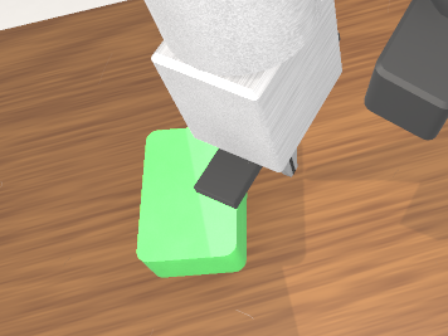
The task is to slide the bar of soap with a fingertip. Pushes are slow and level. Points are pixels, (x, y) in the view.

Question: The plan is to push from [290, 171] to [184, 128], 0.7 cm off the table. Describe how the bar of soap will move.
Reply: It slides, and turns counterclockwise by about 35° (seen from above).
